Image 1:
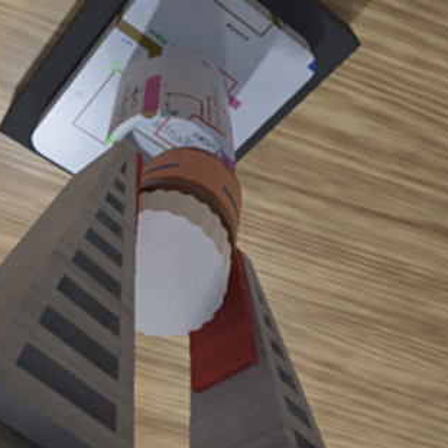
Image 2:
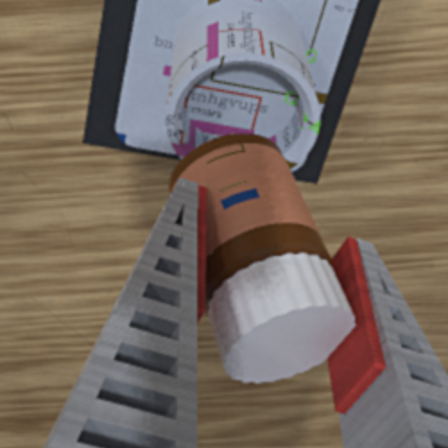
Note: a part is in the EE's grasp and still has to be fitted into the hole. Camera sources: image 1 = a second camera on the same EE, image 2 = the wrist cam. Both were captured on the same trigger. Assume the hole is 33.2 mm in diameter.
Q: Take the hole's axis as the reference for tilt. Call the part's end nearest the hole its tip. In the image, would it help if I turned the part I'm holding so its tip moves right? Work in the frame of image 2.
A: Yes
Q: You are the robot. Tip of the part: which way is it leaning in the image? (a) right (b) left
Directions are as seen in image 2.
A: b
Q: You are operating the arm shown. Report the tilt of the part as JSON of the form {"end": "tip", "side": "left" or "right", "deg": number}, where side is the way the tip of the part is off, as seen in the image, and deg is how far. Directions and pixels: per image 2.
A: {"end": "tip", "side": "left", "deg": 15}
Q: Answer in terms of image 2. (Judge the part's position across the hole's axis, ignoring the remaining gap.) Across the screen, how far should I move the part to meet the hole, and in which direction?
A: 5.3 mm to the right
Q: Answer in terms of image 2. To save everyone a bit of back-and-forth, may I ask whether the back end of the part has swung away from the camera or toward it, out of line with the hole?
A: Away
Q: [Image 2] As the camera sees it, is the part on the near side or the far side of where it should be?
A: the far side
